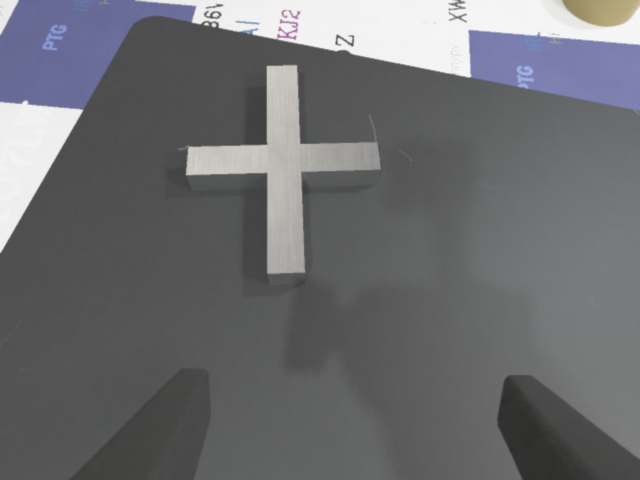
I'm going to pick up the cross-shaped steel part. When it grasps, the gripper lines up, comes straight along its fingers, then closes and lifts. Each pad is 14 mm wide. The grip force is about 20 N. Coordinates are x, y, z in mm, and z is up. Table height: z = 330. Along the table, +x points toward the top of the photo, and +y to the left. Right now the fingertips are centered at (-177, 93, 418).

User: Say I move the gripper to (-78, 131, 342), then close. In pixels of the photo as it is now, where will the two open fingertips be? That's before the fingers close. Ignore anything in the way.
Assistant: (175, 184) and (317, 187)

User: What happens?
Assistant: It's held firmly, and lifts cleanly.

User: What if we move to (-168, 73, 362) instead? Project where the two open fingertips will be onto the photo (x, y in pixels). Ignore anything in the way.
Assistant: (305, 391) and (496, 395)

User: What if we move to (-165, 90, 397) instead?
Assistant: (239, 356) and (474, 361)
